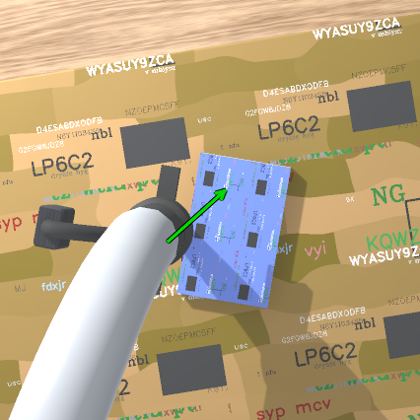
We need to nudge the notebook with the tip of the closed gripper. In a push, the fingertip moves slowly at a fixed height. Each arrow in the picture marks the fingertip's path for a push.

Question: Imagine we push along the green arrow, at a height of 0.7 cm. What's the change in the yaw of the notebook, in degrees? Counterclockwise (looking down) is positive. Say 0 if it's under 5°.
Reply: -22
